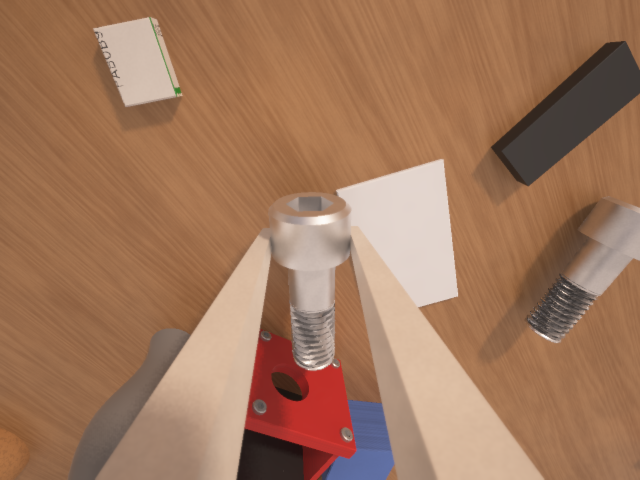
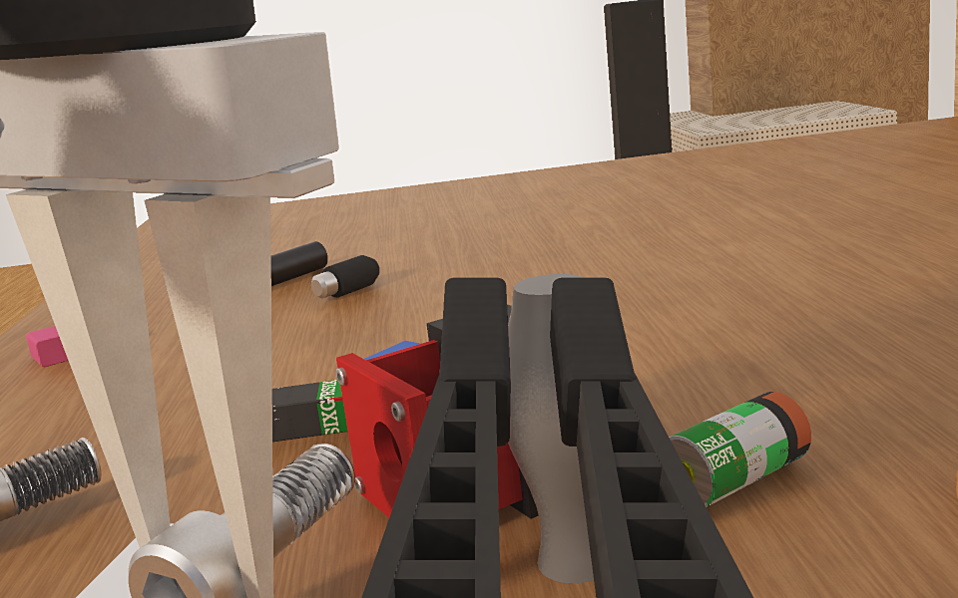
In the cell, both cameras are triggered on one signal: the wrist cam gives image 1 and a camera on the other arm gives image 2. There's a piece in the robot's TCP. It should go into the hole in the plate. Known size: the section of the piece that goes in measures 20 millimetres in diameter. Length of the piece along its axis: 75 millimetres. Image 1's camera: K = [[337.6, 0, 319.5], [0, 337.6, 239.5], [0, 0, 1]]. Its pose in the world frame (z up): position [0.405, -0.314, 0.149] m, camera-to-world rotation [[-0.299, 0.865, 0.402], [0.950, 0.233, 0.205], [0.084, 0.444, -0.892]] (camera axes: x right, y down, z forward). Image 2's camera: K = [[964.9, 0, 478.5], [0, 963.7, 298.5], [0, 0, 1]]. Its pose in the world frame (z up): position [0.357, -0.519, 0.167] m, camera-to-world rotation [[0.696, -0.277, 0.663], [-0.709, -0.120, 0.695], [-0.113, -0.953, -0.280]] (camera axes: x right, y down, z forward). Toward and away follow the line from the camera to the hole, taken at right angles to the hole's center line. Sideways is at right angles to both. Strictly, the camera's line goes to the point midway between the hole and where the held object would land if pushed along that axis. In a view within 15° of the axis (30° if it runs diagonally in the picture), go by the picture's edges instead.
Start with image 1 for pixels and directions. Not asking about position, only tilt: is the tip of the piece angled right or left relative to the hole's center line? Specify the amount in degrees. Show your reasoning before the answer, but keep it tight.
Tip at (313, 355)
50 mm back along its center line: (311, 262)
If it were straight, that would be at (374, 275)
The difference has a component of 56.3 px left
At about 2.43 px/mm, that's 56.3 / 2.43 = 23.2 mm
Its rear end leans asin(23.2 / 50) = 28° that way, so its tip points right
So: right, 28°
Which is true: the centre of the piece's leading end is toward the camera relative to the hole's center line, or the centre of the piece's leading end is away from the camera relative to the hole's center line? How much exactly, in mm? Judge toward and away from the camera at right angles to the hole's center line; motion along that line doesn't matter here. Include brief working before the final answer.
Image 1: tip at (313, 355), hole at (290, 381)
Image 2: tip at (331, 469), hole at (387, 451)
Let g be the gap along the axis, d the offset away from image 1's camera, and s the offset to the right in image 1
s ≈ 1.2 mm
In image 1 it looks 15.4 mm out along the axis: 0.75 g + 0.66 d = 15.4
In image 2 it looks -0.6 mm across the axis (down is positive): 0.56 d - 0.83 s = -0.6
Solving: g = 19.9 mm, d = 0.7 mm
So: away, 0.7 mm
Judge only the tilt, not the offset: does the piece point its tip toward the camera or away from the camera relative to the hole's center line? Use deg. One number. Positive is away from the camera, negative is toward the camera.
+17
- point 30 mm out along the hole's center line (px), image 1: (322, 339)
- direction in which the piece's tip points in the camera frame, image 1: [0.01, 0.90, 0.44]
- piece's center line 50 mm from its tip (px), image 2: (231, 549)
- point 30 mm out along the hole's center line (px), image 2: (304, 481)
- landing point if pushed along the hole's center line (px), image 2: (385, 450)
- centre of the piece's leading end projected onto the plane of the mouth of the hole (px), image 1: (292, 382)
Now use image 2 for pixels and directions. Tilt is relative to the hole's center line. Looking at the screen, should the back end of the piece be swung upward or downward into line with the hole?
upward
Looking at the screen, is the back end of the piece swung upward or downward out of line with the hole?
downward
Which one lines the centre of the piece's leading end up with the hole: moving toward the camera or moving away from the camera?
toward
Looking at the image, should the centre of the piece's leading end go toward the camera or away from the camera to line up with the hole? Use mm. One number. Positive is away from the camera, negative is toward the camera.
-1.2
